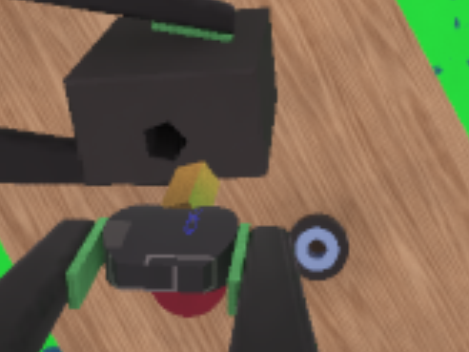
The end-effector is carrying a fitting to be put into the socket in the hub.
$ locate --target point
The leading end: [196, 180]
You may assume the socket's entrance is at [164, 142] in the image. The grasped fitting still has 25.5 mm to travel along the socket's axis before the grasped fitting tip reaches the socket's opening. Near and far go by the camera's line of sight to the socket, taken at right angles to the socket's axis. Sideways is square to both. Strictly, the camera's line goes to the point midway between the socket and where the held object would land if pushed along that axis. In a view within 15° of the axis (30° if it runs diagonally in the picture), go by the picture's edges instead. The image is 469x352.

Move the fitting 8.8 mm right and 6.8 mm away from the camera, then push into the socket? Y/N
No. That move goes the wrong way. Tilt the fitting's back end 3° away from the camera, pivoting on its leading end. Turn it 6° counterclockwise, as seen from its back end. Move the fitting 8.8 mm left and 6.8 mm away from the camera. Then slide it straight in.
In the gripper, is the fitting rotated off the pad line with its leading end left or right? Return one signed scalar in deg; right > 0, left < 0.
0
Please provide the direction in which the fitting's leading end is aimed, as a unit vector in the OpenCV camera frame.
[0.03, -0.37, 0.93]
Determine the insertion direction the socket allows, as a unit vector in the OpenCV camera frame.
[0.03, -0.43, 0.90]
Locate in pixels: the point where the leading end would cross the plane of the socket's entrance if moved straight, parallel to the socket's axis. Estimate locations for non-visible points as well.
[212, 129]
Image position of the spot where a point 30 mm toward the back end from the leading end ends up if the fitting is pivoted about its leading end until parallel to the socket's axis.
[171, 264]
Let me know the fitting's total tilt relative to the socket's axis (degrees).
3°
